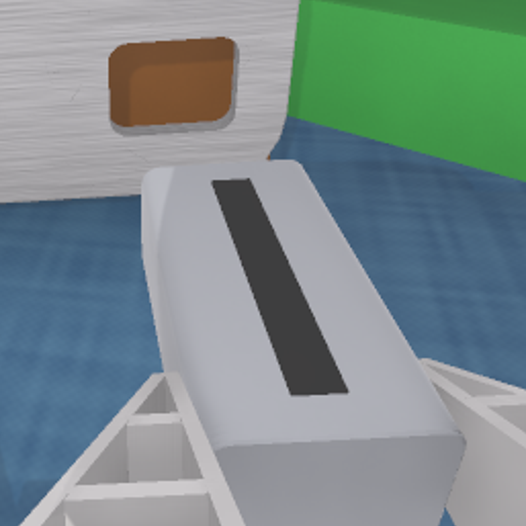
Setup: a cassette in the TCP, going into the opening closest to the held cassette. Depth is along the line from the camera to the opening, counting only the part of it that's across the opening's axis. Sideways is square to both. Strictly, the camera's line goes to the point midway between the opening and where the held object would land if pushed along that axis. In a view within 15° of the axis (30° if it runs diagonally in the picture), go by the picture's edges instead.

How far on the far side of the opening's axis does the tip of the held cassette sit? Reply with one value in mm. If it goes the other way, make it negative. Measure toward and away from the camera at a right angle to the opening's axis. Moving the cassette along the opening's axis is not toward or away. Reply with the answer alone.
0.6
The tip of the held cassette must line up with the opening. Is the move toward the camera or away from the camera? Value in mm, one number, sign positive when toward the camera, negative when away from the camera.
0.6
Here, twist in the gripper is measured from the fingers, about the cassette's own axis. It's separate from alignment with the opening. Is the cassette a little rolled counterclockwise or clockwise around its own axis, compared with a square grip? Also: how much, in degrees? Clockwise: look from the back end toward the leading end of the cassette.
0.0°
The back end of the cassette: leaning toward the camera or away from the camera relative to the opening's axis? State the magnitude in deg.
0.0°
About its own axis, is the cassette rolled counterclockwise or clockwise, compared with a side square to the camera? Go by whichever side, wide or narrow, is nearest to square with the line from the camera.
Clockwise
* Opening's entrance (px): (173, 88)
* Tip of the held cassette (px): (219, 214)
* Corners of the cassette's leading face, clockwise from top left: (141, 167), (305, 157), (291, 257), (141, 266)
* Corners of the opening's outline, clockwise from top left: (107, 44), (240, 35), (234, 129), (110, 137)
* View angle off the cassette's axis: 36.1°
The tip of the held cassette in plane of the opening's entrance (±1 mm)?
No
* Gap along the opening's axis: 46.3 mm
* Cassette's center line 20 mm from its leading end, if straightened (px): (250, 299)
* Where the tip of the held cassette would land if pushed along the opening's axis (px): (174, 90)
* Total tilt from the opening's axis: 0.0°
